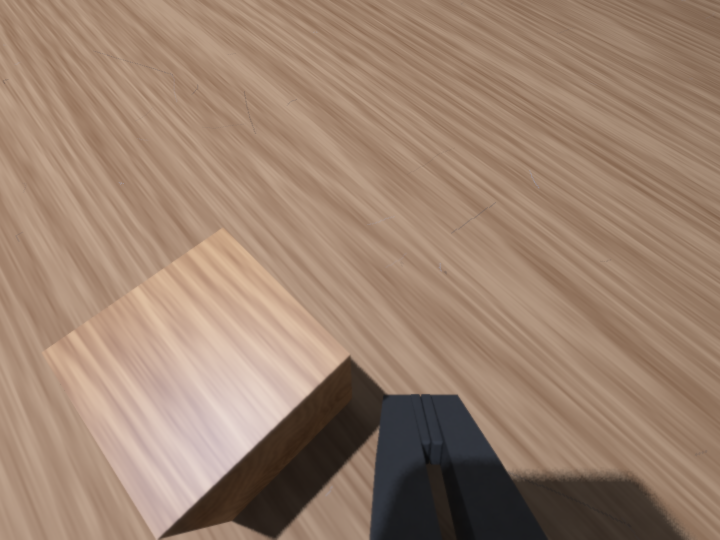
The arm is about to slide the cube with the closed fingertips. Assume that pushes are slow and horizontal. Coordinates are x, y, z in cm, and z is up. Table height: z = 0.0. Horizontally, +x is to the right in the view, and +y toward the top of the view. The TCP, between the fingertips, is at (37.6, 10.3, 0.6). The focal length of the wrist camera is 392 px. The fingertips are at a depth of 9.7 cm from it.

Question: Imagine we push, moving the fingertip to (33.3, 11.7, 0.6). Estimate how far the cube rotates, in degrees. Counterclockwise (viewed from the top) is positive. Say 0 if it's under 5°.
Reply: 27

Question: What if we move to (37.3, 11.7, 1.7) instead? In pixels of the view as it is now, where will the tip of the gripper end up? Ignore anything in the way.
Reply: (411, 336)
